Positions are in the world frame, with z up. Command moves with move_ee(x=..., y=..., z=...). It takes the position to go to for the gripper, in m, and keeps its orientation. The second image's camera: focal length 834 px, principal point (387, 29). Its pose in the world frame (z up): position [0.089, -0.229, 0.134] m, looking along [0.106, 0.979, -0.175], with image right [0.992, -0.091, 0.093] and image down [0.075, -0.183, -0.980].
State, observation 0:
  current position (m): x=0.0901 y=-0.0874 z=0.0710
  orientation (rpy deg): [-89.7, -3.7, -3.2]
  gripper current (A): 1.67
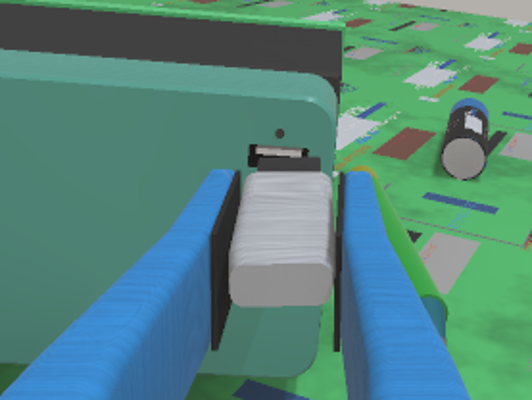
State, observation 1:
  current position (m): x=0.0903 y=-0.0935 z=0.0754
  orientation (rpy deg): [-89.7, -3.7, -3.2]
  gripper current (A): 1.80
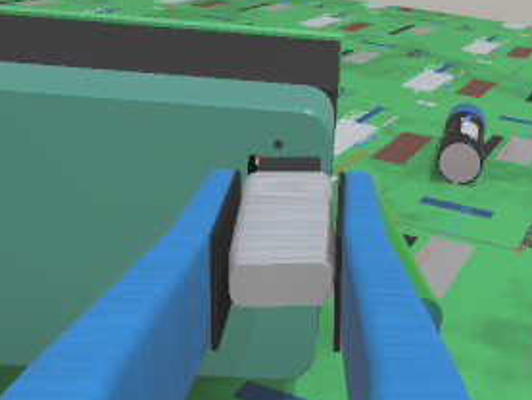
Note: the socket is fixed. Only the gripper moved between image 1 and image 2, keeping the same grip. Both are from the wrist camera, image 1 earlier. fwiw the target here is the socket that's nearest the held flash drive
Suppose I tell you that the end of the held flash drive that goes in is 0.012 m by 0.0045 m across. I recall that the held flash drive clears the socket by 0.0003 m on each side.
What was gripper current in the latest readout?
1.80 A
